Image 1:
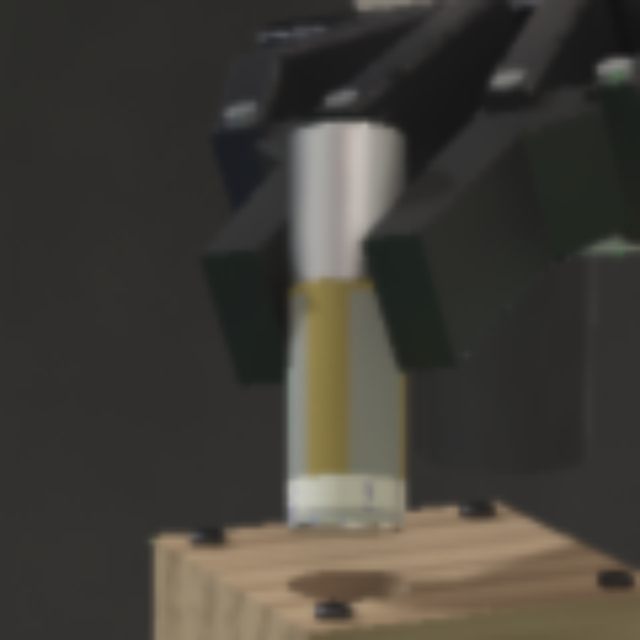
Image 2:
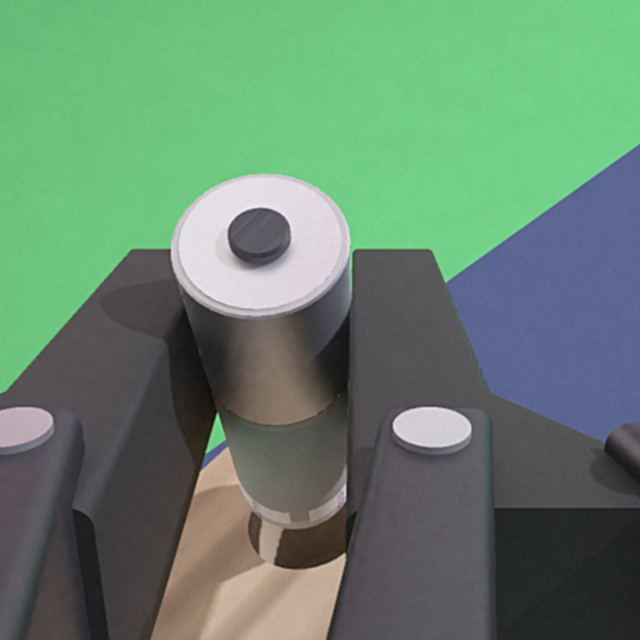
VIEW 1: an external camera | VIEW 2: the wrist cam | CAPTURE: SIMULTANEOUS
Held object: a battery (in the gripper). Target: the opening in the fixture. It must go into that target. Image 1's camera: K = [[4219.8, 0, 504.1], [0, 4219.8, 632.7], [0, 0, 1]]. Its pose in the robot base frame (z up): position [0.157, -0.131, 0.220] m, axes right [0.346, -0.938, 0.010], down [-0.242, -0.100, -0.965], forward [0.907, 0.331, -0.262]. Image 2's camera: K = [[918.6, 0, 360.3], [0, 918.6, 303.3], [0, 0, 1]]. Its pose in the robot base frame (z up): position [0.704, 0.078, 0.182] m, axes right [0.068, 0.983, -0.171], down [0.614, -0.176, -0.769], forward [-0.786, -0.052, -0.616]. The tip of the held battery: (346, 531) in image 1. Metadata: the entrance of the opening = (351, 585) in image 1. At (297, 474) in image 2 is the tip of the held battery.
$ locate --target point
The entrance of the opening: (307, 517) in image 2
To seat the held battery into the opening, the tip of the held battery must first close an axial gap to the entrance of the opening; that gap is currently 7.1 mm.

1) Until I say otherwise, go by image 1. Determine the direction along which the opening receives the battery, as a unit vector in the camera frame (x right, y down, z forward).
[-0.01, 0.97, 0.26]
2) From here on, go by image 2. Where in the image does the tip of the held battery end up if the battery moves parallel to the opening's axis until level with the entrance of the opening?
(308, 510)
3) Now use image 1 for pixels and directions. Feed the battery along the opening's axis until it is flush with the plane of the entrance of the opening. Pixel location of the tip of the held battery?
(346, 587)
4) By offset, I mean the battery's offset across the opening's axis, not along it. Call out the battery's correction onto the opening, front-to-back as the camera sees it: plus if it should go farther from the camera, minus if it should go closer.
+1.0 mm
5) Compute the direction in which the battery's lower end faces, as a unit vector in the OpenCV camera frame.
[0.00, 0.99, -0.11]
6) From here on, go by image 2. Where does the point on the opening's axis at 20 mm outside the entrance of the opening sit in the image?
(272, 409)
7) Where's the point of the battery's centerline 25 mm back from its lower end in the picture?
(282, 383)
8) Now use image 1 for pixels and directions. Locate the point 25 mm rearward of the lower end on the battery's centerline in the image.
(347, 332)
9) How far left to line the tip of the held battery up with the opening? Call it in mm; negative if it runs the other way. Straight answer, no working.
-0.6
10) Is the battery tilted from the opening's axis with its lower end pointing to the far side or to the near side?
Near side
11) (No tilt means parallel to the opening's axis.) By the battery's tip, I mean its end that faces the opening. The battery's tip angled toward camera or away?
toward
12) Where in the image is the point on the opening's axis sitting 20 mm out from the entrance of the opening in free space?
(351, 427)
